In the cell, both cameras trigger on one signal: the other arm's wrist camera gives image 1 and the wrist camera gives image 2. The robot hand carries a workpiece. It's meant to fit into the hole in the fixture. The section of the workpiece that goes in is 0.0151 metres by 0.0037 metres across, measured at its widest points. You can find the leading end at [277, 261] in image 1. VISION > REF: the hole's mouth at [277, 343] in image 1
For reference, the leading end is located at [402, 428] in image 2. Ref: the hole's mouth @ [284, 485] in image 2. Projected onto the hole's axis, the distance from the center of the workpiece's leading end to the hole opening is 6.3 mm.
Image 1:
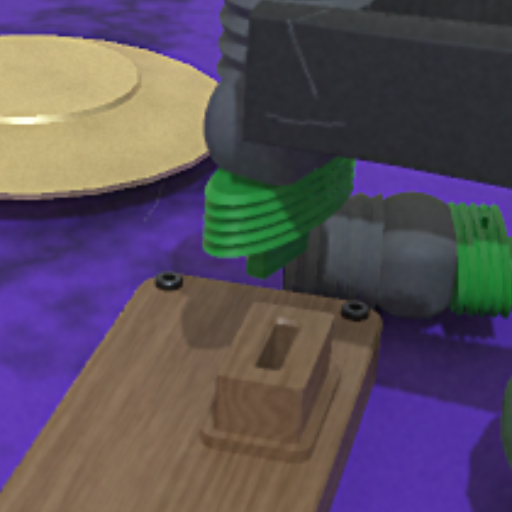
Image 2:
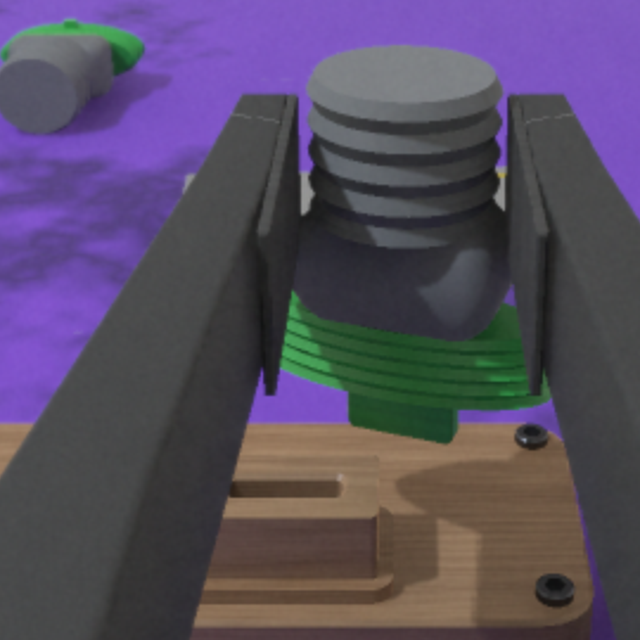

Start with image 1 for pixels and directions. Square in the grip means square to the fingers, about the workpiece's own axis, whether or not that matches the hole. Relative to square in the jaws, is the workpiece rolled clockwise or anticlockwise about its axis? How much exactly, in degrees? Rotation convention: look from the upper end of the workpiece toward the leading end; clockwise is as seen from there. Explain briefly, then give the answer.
Across its leading end, its midline runs from [268, 258] to [286, 264]
Square in the fingers, that would run from [267, 260] to [287, 263]
So it's rolled about 18° clockwise
Answer: 18 degrees clockwise

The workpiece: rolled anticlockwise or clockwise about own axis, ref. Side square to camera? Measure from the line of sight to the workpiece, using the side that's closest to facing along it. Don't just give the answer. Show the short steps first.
Across its leading end, its midline runs from [268, 258] to [286, 264]
Square to the camera, that would run from [266, 261] to [287, 262]
So it's rolled about 29° clockwise
Answer: clockwise

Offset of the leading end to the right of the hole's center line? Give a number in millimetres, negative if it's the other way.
-1.1

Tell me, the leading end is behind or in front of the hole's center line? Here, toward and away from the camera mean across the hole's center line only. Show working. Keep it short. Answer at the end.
Image 1: leading end at [277, 261], hole at [277, 343]
Image 2: leading end at [402, 428], hole at [284, 485]
Let g be the gap along the axis, d the offset away from image 1's camera, and s the offset to the right in image 1
s ≈ -1.1 mm
In image 1 it looks 13.6 mm out along the axis: 0.87 g + 0.5 d = 13.6
In image 2 it looks 16.3 mm across the axis (right is positive): 1.0 d + 0.09 s = 16.3
Solving: g = 6.2 mm, d = 16.4 mm
Answer: behind

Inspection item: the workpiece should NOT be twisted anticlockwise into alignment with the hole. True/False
False

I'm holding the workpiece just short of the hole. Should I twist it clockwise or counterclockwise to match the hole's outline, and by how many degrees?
Counterclockwise, 18 degrees.

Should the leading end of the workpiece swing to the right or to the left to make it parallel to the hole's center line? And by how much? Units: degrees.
0 degrees
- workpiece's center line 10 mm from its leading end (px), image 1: [281, 206]
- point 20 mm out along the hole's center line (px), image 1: [286, 230]
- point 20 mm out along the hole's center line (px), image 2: [279, 356]
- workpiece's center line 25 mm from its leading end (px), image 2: [403, 264]
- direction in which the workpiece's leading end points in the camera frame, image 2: [0.00, 0.93, 0.38]
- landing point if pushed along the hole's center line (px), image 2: [402, 466]
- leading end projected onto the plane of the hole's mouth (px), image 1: [274, 294]

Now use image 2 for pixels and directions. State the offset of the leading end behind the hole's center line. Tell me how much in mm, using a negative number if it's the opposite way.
3.3

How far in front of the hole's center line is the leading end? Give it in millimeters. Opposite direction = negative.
-3.3
